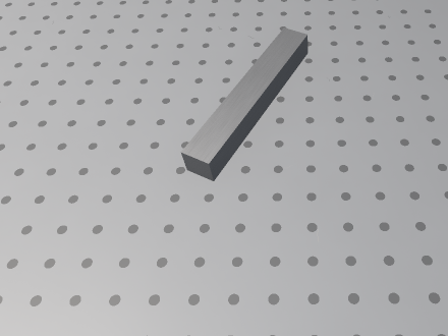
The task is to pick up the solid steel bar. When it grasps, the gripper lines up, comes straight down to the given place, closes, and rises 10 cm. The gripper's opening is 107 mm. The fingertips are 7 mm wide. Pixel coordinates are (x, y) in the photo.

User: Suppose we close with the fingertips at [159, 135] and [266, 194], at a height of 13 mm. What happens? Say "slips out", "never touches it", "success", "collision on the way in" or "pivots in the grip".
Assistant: pivots in the grip
